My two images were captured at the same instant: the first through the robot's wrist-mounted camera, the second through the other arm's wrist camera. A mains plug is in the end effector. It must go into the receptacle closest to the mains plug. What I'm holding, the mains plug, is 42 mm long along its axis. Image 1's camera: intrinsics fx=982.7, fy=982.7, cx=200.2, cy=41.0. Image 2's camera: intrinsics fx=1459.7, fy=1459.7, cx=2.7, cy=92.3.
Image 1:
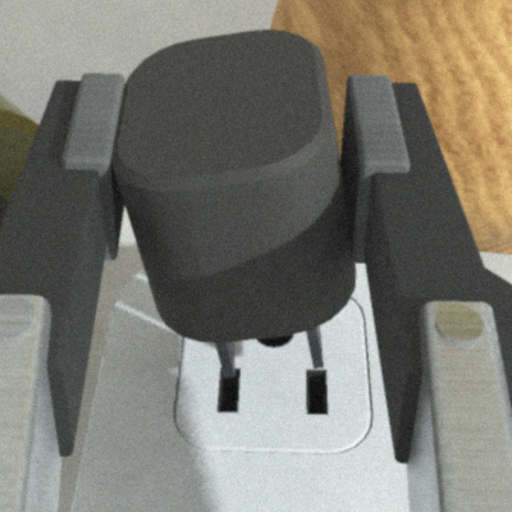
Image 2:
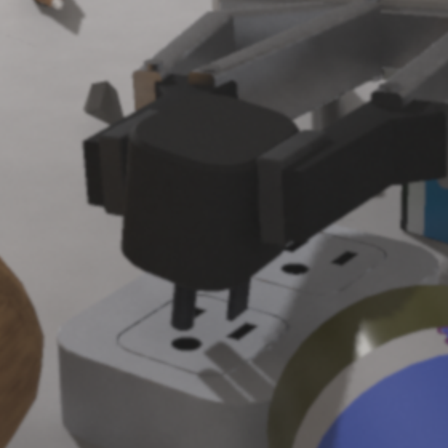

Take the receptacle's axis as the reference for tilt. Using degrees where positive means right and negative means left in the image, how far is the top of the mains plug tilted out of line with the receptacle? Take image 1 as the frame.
-7°
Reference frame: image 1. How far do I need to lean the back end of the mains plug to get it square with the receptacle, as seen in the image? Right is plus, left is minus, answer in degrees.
7°
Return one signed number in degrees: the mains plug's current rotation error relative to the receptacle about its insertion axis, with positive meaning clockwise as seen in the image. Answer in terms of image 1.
-3
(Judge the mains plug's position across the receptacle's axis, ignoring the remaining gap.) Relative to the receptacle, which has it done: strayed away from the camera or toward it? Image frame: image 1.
away
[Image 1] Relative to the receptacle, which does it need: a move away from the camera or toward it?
toward
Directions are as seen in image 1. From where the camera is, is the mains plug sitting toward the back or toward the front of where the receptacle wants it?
back
